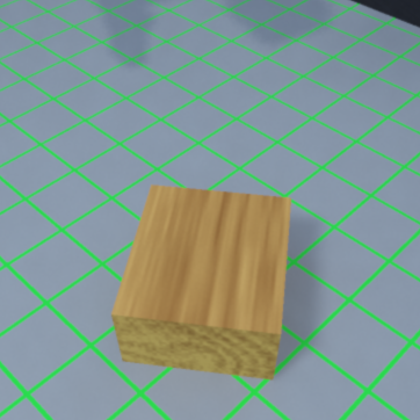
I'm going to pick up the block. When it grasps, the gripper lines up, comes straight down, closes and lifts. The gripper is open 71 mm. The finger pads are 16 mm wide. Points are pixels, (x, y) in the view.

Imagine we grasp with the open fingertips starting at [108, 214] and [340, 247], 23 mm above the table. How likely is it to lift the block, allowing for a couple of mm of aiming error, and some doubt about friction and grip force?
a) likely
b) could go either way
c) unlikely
b
